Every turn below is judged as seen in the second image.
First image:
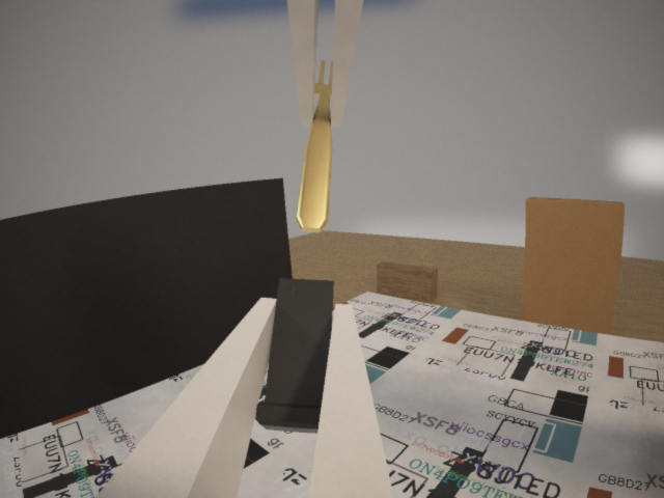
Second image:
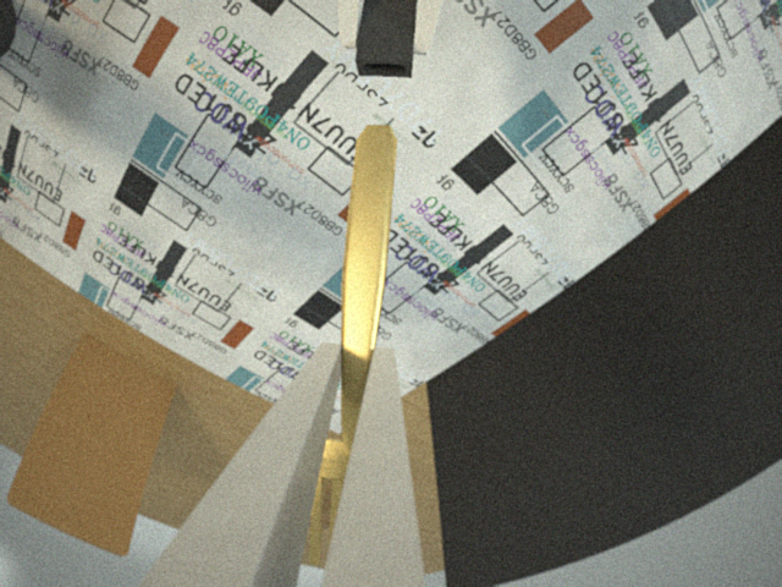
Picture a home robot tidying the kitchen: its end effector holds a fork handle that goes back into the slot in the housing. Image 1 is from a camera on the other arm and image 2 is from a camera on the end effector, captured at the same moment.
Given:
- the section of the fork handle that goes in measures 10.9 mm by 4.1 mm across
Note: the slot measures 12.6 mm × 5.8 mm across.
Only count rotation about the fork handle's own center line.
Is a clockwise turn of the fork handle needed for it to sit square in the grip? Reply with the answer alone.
yes
